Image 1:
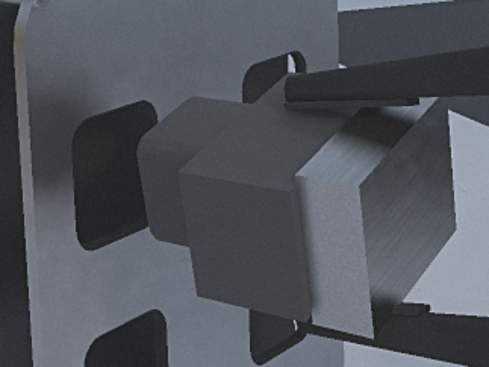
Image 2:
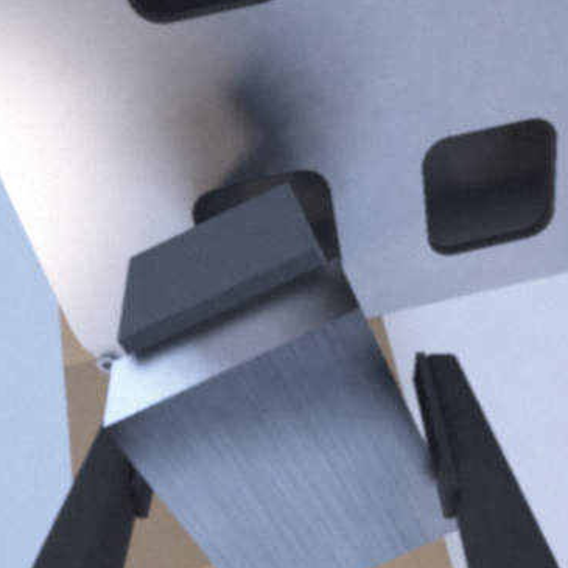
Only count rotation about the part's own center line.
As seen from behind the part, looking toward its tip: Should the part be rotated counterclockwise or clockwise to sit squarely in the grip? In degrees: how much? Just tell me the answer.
clockwise, 24°

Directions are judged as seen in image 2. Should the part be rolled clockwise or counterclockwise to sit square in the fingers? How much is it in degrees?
clockwise, 24°

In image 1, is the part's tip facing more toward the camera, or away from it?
away

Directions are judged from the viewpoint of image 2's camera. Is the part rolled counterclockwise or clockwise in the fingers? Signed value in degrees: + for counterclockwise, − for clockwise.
+24

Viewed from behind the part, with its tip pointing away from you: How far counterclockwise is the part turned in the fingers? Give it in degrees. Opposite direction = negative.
+24
